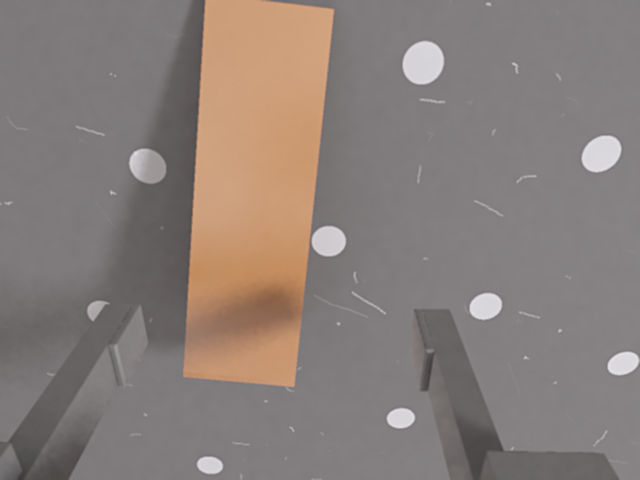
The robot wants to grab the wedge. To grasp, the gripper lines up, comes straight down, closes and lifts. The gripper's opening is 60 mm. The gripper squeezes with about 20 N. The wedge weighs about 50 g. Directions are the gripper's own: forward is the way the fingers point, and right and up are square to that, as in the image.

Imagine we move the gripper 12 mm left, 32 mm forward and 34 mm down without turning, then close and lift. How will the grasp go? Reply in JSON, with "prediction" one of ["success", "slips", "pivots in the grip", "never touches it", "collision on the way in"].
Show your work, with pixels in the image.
Open fingertips: (159, 347) and (348, 350)
Their height above the table: 17 mm
Way in: clear.
The fingers overlap it by 15 mm from their tips.
Width at the pads: 31 mm
Once gripped, the pads press on it head-on.
Weight: about 50 g
Center of mass: (254, 239), 35 mm horizontally from the middle of where it's gripped
The pads can hold that.
Answer: {"prediction": "success"}

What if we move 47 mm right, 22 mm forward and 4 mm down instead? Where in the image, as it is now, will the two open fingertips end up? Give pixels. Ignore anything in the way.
(348, 287) and (572, 290)
